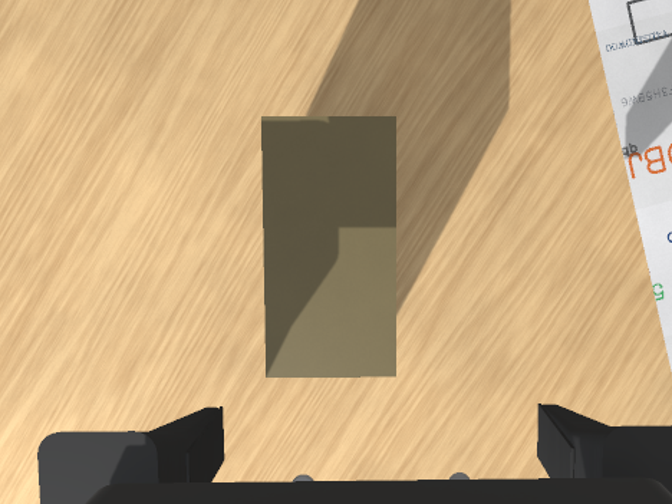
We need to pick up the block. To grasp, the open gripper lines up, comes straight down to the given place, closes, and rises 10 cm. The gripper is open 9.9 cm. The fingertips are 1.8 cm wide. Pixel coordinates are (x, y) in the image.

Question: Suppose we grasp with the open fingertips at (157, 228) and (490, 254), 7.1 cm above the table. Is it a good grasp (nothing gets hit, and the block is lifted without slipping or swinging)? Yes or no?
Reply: No
